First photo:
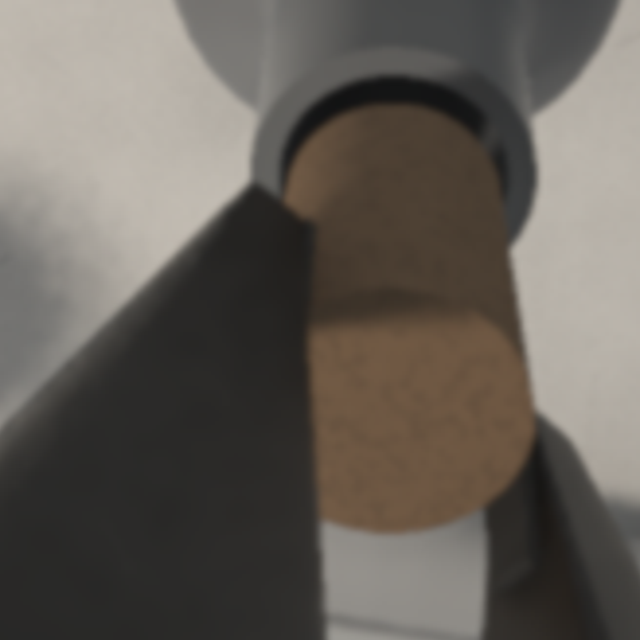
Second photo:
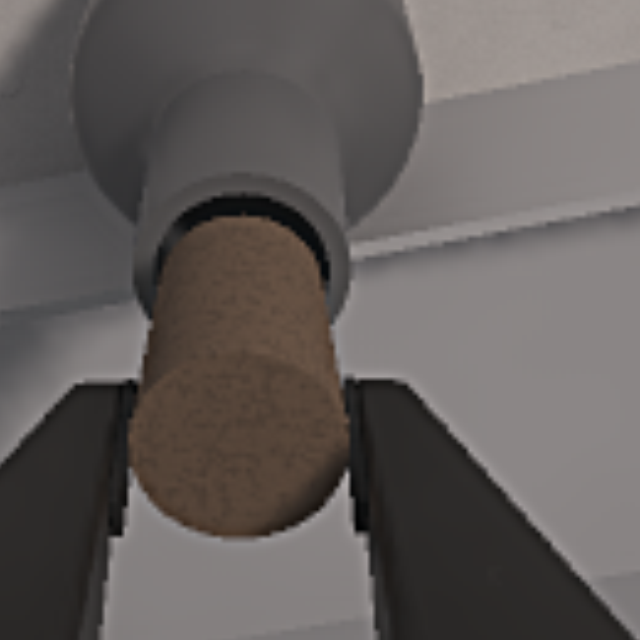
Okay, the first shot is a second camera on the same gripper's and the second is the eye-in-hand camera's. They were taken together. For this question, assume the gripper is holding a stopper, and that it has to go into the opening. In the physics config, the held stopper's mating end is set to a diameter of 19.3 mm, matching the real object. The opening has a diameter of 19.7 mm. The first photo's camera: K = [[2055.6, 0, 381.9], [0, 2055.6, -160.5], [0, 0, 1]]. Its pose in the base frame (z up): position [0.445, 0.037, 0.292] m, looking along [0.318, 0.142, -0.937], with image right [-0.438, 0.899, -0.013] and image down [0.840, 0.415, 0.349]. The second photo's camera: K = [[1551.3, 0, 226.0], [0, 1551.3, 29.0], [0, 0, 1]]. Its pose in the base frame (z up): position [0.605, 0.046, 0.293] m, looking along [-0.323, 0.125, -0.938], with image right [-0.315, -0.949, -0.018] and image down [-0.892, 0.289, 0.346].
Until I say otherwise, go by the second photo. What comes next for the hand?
It's lined up and straight, so guide it straight in.
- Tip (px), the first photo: [393, 199]
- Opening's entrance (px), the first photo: [393, 177]
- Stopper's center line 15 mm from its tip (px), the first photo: [391, 299]
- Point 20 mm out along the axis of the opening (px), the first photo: [391, 310]
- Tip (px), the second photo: [240, 287]
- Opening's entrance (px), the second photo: [241, 272]
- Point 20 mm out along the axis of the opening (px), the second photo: [240, 370]
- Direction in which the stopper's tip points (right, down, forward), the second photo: [0.01, -0.35, 0.94]
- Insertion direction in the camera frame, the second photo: [0.02, -0.35, 0.94]
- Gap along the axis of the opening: 3.5 mm
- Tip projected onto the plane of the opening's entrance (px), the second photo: [241, 272]
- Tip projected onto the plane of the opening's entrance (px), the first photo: [393, 178]
